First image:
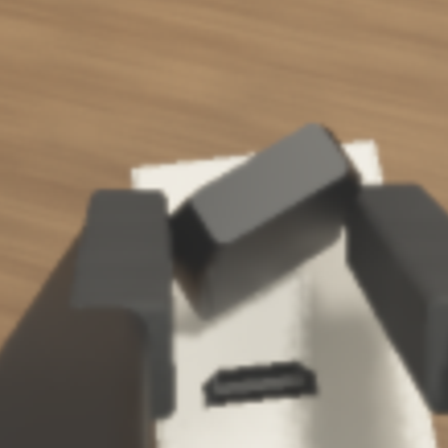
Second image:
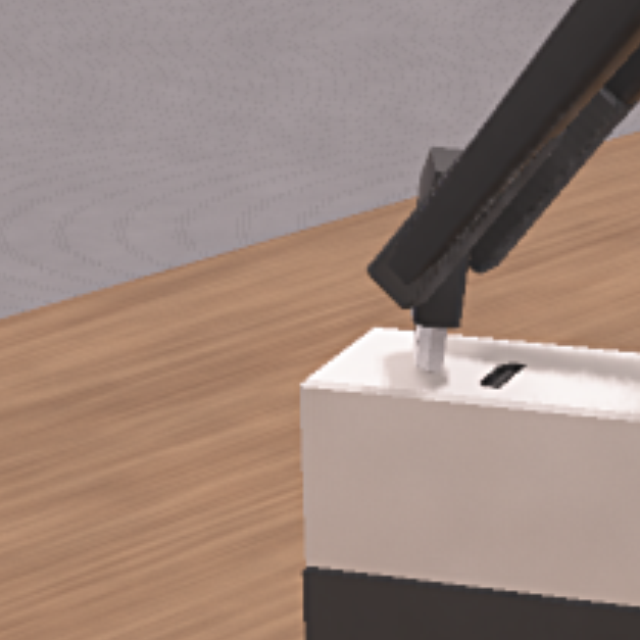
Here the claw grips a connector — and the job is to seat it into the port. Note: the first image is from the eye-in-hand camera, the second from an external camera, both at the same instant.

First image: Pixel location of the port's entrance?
(259, 383)

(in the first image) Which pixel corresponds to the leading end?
(251, 272)

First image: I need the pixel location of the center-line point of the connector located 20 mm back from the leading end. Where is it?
(260, 228)

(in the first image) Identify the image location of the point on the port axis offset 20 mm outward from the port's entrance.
(260, 329)

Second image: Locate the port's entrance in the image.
(501, 375)

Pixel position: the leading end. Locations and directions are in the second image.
(426, 358)

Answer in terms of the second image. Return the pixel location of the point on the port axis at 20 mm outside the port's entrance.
(499, 265)

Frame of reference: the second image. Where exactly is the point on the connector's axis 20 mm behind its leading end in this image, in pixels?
(440, 250)

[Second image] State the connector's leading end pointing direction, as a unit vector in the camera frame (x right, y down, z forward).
[-0.12, 0.92, 0.38]

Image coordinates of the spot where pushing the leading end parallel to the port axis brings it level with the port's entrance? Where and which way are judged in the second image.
(426, 366)

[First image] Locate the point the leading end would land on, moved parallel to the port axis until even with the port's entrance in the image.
(251, 275)

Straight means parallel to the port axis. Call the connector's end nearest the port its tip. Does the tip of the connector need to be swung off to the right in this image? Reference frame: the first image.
Yes.

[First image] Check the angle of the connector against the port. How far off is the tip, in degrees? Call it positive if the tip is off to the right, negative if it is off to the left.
-3°

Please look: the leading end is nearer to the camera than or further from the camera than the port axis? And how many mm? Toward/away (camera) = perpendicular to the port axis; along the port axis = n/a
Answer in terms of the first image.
further, 14.3 mm

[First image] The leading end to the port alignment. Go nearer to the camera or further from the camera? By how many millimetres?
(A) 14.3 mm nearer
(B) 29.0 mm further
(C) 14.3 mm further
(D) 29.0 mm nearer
A

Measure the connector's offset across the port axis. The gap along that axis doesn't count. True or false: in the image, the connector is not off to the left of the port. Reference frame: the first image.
False

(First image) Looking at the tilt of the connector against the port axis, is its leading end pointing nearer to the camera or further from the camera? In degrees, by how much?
further, 8 degrees

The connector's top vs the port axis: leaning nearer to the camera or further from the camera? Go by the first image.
nearer

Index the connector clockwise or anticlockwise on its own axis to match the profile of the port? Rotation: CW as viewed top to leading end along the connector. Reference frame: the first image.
clockwise

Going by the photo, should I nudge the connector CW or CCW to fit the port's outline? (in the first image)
Nudge it 25° CW.

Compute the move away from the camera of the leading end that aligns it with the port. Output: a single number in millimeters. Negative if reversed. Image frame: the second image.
-6.0

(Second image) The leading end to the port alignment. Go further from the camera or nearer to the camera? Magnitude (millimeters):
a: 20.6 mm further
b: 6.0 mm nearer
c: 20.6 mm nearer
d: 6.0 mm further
b

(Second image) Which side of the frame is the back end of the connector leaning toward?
Right

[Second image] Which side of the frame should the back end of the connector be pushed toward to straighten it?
Left
